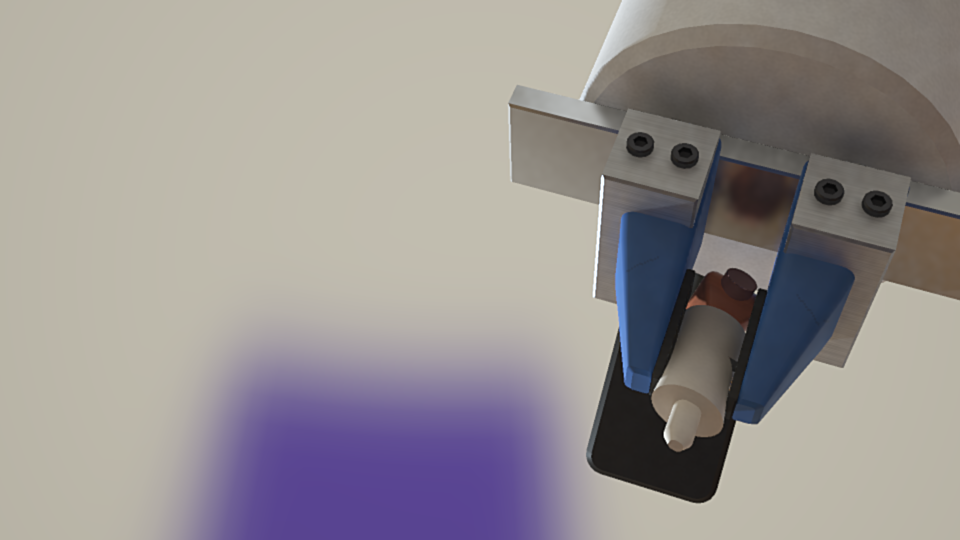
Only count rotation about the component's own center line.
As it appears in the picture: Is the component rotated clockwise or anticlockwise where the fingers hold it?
clockwise
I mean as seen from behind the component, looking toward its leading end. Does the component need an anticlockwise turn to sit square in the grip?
no
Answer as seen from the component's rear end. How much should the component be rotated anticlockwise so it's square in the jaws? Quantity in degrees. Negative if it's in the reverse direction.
-17
